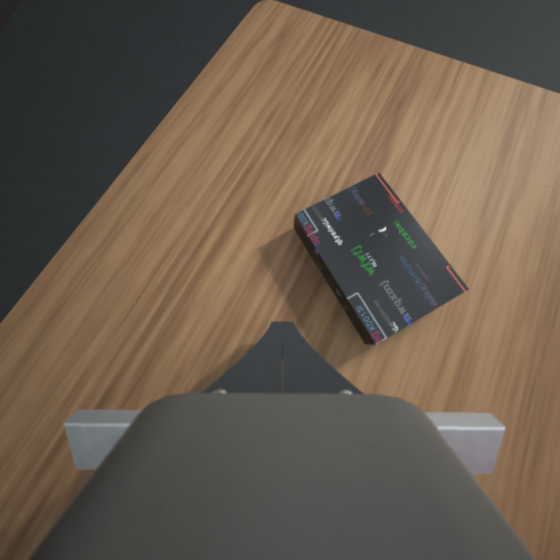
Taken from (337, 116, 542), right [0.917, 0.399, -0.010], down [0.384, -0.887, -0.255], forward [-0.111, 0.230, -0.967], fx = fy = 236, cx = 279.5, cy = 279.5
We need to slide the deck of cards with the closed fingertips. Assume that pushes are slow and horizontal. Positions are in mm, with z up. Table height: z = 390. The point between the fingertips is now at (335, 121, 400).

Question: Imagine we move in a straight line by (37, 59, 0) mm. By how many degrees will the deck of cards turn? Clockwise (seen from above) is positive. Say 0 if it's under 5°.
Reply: -13

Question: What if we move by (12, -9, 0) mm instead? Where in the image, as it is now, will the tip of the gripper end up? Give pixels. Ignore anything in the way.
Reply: (296, 356)

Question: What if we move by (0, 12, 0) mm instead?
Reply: (290, 313)

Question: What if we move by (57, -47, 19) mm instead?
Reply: (360, 486)

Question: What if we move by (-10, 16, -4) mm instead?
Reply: (277, 301)

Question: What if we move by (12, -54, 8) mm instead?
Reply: (260, 444)

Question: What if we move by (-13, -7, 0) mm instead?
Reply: (257, 335)
